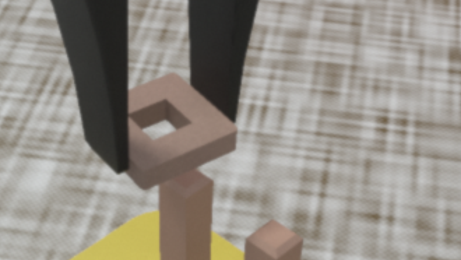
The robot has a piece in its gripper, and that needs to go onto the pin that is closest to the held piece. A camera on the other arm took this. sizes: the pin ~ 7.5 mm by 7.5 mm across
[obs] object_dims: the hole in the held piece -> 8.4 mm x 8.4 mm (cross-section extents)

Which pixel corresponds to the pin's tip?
(186, 175)
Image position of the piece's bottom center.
(159, 140)
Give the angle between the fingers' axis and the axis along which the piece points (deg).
1
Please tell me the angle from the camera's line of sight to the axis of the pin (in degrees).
49
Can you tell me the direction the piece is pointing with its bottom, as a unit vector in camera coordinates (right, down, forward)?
[-0.03, 0.67, 0.74]
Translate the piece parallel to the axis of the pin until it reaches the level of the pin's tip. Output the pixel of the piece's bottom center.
(160, 190)
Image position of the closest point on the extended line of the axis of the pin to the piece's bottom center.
(186, 125)
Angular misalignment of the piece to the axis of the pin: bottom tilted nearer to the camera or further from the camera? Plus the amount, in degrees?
1° further
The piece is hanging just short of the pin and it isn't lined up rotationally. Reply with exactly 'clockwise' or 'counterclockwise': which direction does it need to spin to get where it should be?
counterclockwise
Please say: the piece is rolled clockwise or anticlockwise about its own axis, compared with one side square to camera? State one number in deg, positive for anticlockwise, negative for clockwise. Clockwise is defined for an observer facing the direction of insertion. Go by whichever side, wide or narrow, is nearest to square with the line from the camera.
34
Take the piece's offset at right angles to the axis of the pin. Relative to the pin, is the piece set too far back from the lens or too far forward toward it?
Too far forward toward the lens, 4 mm.
